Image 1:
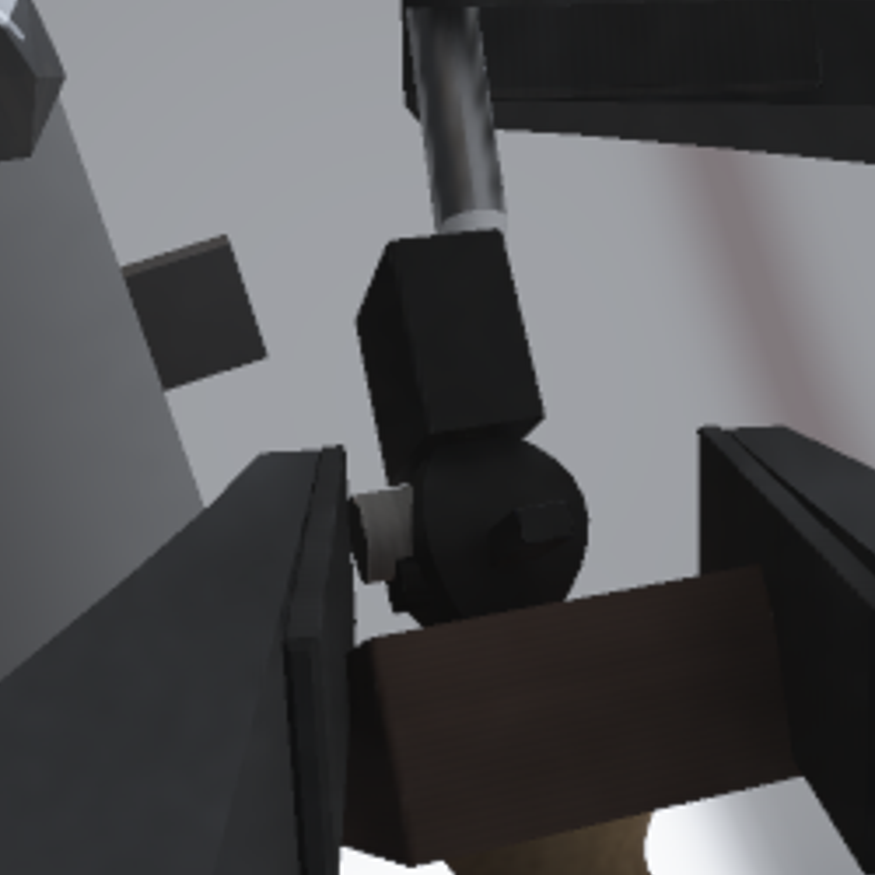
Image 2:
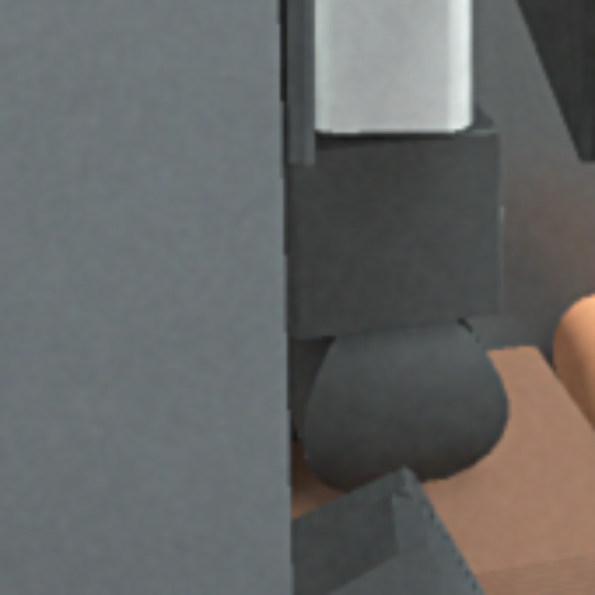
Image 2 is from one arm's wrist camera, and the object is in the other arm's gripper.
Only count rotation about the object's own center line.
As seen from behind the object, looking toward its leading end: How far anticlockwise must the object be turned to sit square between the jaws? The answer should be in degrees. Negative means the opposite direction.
11
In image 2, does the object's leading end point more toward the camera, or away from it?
Toward
